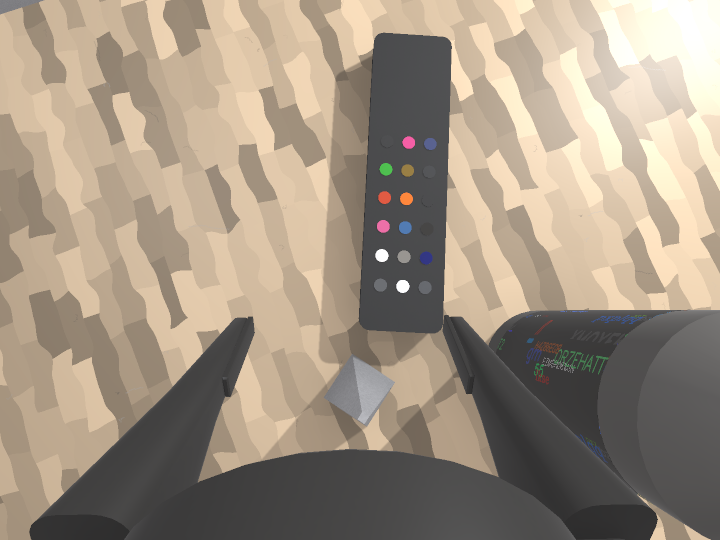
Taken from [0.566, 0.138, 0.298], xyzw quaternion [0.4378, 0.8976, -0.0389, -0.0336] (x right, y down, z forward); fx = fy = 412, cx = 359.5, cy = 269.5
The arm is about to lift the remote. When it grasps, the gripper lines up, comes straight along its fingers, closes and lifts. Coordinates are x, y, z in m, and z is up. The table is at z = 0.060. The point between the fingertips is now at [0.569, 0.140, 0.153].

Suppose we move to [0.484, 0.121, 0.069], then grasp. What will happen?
It's held firmly, and lifts cleanly.

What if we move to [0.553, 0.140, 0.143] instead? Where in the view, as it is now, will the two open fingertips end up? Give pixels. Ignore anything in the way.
[287, 289] and [462, 288]

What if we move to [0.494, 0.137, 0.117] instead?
[373, 185] and [517, 185]

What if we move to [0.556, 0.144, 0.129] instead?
[294, 301] and [454, 300]
